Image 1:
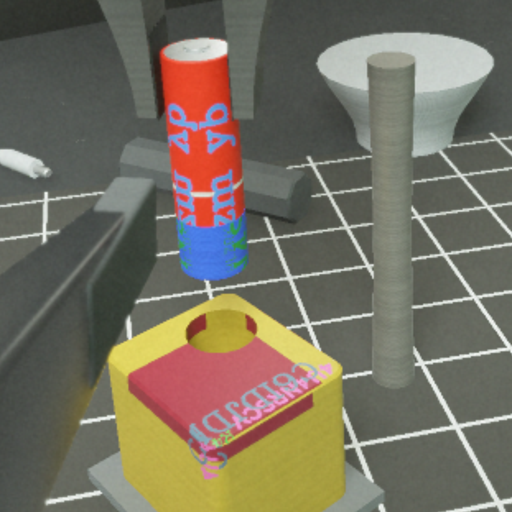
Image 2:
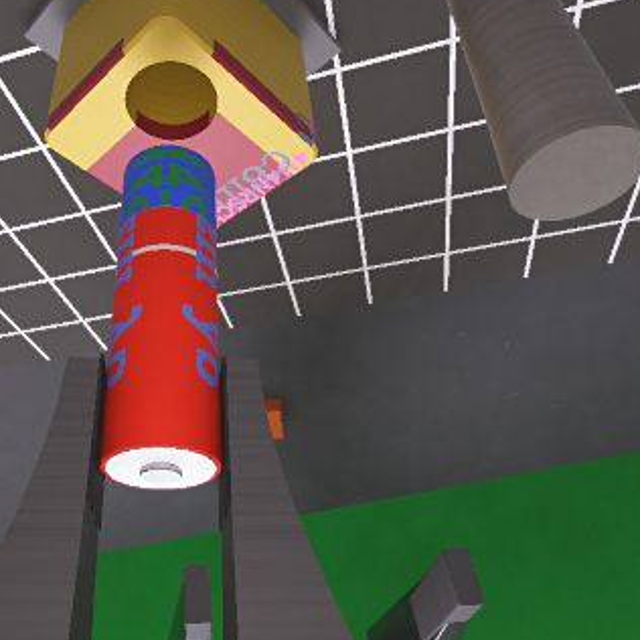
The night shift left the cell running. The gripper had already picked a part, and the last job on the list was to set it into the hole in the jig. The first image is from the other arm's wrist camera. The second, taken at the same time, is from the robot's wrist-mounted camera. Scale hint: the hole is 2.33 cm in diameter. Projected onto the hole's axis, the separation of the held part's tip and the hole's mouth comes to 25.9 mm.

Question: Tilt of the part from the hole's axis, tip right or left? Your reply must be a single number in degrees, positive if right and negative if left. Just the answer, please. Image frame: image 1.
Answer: 0
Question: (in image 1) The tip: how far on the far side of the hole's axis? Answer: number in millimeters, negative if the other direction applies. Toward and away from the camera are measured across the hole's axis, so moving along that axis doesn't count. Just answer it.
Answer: -1.0
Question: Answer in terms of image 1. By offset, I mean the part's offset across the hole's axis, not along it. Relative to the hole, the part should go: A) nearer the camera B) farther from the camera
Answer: B
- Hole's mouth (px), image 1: (221, 330)
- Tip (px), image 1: (214, 262)
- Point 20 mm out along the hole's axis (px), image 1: (216, 276)
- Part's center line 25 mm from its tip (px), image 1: (208, 190)
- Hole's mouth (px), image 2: (171, 103)
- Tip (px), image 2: (169, 179)
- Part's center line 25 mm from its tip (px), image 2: (167, 264)
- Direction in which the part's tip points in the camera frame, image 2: [-0.01, -0.85, 0.53]
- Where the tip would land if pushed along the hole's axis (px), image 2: (171, 106)
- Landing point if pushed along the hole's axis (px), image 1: (220, 332)
